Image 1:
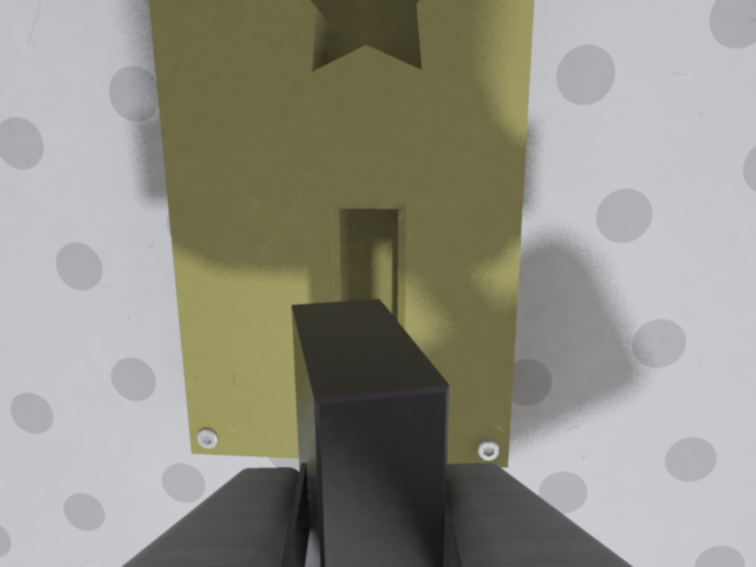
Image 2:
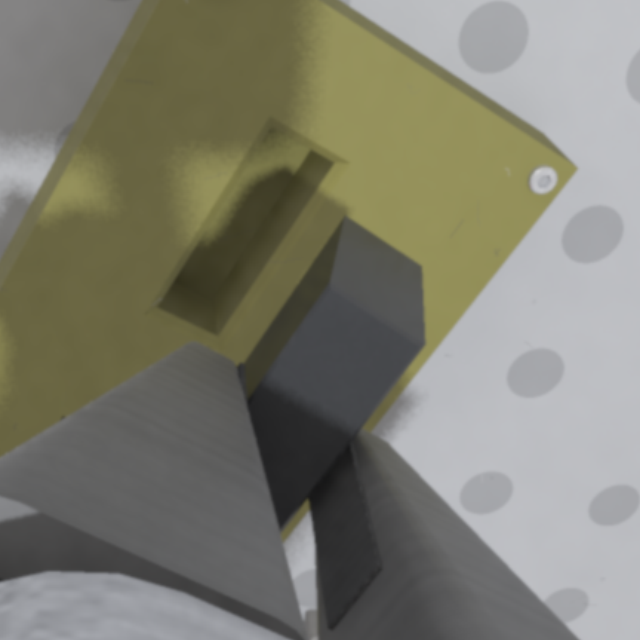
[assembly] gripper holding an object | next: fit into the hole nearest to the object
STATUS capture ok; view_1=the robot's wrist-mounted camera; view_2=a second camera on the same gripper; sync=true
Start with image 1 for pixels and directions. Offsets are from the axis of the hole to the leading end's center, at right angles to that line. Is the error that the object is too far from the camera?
Yes
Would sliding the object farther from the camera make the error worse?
Yes
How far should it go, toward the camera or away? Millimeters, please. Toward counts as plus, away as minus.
+7 mm
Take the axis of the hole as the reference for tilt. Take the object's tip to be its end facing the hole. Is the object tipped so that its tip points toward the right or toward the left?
Its tip points toward the left.
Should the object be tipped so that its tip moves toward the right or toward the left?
Its tip should move toward the right.
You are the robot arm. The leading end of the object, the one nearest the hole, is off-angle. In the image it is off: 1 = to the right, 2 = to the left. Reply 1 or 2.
2
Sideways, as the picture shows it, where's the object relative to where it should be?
Too far right
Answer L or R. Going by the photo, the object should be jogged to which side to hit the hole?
L
